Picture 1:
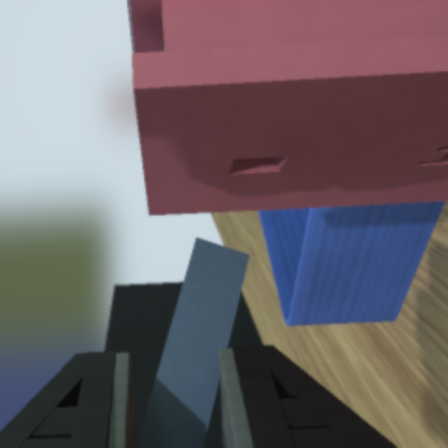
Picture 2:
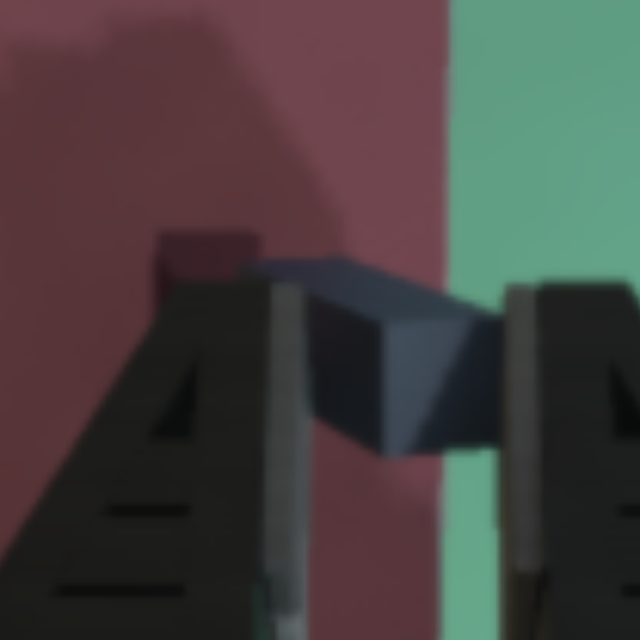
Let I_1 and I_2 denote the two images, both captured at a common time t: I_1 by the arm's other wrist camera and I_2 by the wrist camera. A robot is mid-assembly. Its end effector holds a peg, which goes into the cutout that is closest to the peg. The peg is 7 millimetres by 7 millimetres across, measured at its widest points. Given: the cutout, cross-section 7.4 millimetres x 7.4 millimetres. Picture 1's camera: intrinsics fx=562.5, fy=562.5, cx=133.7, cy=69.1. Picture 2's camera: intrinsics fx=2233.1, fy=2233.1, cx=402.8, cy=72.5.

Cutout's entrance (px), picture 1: (257, 165)
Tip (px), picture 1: (220, 250)
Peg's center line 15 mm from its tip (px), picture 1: (188, 370)
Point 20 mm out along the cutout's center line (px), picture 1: (279, 319)
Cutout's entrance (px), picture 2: (205, 285)
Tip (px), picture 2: (290, 314)
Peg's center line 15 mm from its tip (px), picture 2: (374, 353)
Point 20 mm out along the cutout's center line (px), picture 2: (175, 336)
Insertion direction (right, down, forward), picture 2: [0.00, -0.05, 1.00]
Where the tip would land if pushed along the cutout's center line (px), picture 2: (299, 287)
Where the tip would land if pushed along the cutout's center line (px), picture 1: (212, 168)
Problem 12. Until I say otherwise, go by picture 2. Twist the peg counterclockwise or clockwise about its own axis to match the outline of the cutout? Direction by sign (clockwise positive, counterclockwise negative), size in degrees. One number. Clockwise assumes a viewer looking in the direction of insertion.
1
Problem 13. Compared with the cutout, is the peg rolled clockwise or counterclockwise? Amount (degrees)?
1 degree counterclockwise
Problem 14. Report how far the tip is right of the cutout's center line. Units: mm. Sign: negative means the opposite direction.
6.4
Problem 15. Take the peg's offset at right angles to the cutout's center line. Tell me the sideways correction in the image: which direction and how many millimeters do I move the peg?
Left, 6.4 mm
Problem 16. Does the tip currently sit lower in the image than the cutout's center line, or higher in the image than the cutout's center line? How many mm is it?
0.1 mm lower
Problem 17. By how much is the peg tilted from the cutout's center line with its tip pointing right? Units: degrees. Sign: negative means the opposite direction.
-21
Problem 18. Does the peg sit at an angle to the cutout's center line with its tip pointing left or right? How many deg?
21 degrees left
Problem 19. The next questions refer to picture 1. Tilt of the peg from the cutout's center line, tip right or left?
Right
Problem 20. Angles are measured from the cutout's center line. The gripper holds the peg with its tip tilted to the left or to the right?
The tip is tilted to the right.
